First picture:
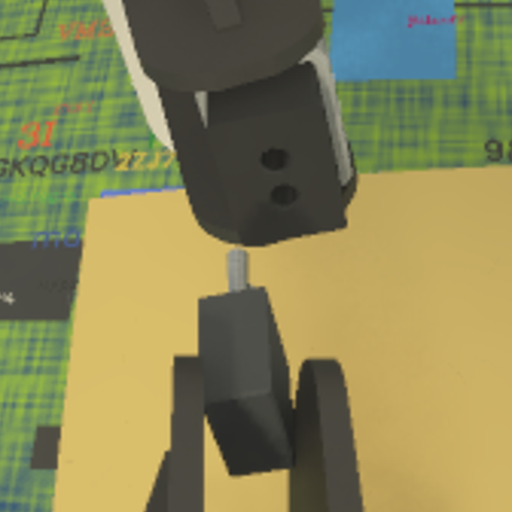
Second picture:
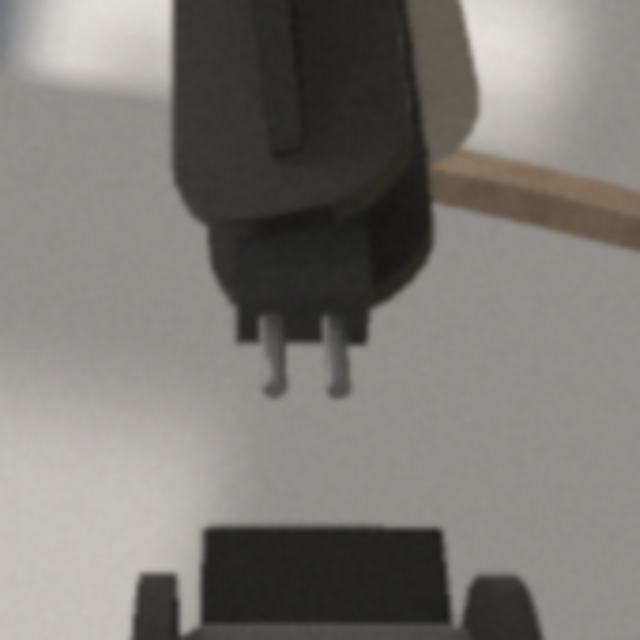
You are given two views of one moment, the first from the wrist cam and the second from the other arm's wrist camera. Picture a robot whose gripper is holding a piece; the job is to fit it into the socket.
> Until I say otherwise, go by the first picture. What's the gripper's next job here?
Shift the piece 4.4 mm right. Then guide it straight in.

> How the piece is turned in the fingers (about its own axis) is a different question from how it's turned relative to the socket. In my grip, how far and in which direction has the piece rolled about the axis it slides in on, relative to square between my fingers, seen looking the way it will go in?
17° counterclockwise

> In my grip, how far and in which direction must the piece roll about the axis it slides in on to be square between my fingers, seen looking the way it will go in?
17° clockwise
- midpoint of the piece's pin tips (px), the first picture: (243, 274)
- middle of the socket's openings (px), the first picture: (279, 179)
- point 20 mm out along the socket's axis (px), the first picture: (291, 309)
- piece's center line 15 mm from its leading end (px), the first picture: (248, 390)
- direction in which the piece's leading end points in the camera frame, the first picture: [0.00, -0.79, 0.62]
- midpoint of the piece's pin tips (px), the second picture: (306, 390)
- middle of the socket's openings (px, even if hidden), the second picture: (319, 574)
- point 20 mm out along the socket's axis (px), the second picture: (309, 378)
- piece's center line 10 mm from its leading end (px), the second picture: (302, 303)
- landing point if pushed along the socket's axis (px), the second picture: (313, 540)
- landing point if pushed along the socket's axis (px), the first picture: (239, 182)
